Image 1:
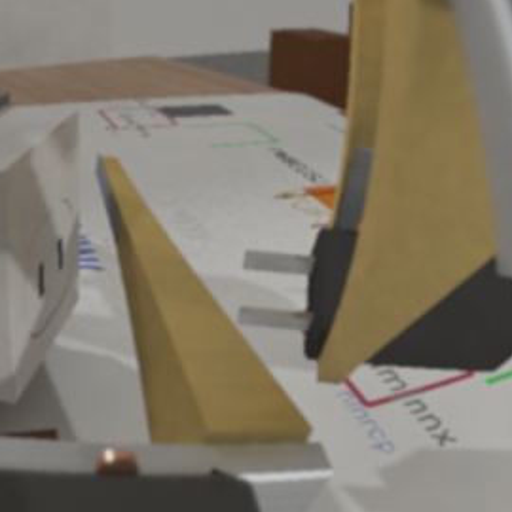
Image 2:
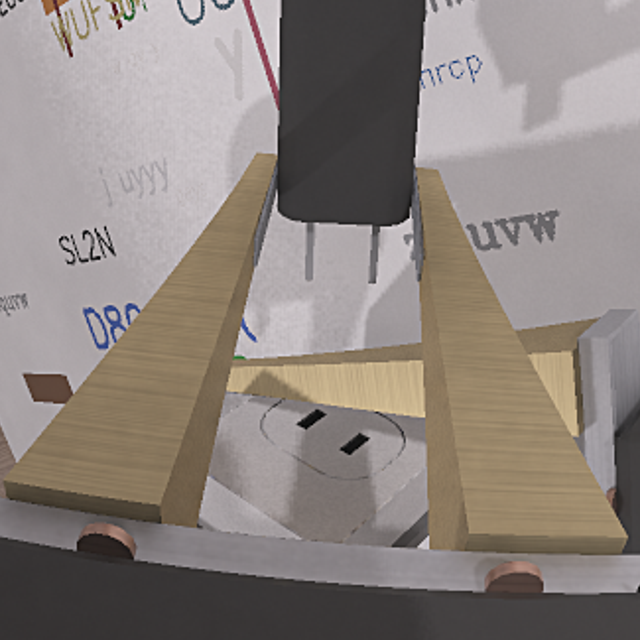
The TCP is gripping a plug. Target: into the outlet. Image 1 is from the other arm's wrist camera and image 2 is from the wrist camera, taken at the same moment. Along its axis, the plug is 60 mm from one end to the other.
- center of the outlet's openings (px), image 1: [51, 266]
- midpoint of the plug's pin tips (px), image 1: [241, 286]
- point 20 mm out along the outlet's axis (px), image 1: [140, 279]
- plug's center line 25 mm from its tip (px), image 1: [356, 297]
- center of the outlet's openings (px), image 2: [332, 431]
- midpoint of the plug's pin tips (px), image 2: [341, 275]
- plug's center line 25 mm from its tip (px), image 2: [346, 160]
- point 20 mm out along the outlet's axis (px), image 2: [339, 361]
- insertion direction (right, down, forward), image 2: [-0.08, 0.89, 0.44]
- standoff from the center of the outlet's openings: 41.3 mm
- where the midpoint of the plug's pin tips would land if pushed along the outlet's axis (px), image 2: [326, 430]
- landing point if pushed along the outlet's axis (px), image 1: [53, 261]
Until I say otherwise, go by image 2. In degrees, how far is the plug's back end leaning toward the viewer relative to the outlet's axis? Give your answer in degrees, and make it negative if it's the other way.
-2
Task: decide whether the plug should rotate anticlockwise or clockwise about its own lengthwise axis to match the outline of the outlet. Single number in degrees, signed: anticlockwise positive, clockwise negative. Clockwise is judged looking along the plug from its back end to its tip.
-36
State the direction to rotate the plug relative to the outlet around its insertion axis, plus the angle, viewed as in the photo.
clockwise, 36°
